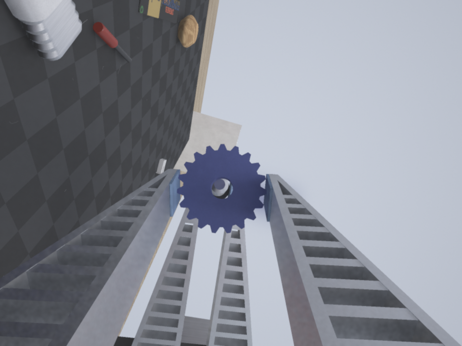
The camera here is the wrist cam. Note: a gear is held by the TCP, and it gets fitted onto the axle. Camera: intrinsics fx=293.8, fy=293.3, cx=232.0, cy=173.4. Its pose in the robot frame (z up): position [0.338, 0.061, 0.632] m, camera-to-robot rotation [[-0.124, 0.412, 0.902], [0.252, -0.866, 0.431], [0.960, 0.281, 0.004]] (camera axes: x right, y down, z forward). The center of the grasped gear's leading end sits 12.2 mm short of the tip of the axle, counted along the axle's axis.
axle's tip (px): (219, 184)
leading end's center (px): (222, 189)
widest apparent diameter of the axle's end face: 11 px
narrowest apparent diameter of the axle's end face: 11 px
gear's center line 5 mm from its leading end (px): (222, 188)
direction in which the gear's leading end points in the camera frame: [-0.01, 0.14, 0.99]
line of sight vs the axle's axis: 6°
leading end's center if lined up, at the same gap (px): (220, 181)
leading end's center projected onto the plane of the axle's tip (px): (221, 191)
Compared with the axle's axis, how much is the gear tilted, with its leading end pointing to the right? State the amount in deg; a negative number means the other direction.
4
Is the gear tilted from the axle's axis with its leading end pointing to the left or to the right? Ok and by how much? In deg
4° right
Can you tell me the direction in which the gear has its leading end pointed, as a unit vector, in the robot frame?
[0.95, 0.30, 0.04]
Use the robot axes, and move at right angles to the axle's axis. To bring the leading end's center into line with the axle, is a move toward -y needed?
no
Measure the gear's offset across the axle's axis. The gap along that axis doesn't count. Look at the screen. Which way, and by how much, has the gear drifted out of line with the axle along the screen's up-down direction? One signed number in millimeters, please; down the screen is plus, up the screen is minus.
+3.8 mm
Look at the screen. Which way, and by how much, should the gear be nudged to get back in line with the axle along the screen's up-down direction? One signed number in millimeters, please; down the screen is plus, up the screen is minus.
-3.8 mm
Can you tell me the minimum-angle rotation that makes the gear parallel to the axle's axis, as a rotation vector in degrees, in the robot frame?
[-1, 4, -1]
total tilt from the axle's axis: 4°
